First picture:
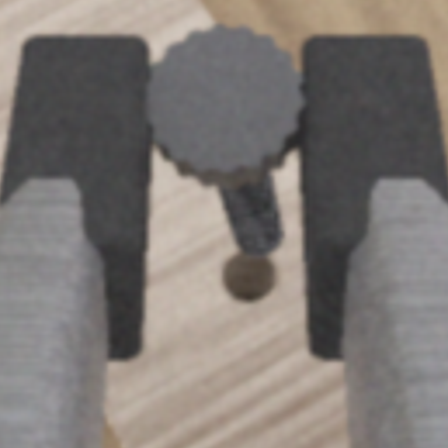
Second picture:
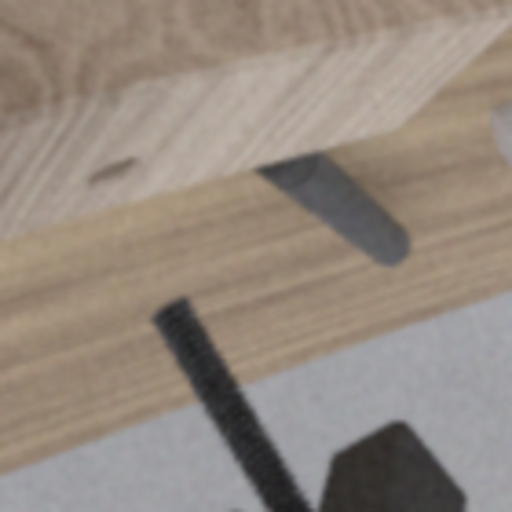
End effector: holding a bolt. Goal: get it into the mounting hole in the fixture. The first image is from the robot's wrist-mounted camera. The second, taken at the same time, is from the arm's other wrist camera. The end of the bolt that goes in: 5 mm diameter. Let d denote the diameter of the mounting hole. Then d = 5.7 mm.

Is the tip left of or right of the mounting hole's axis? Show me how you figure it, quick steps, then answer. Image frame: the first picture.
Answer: Tip at [258, 233], mounting hole at [249, 274]
Gap along the axis ≈ 15.9 mm
Pushed straight in, it lands at [255, 273]
Its miss has a component of 5.9 px right
Scale that way ≈ 9.67 px/mm
Offset = 5.9 / 9.67 = 0.6 mm
Answer: right
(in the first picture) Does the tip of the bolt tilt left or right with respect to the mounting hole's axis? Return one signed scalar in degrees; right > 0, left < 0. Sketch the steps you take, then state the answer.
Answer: Tip at [258, 233]
30 mm back along its center line: [228, 119]
If it were straight, that would be at [266, 131]
The difference has a component of 37.1 px left
At about 13.16 px/mm, that's 37.1 / 13.16 = 2.8 mm
Its back end leans asin(2.8 / 30) = 5° that way, so its tip points right
Answer: 5
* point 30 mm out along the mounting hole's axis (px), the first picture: [254, 193]
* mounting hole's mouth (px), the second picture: [113, 173]
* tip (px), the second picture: [168, 307]
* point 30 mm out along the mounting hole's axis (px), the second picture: [227, 424]
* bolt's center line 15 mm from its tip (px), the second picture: [240, 428]
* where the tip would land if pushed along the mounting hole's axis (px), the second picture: [110, 176]
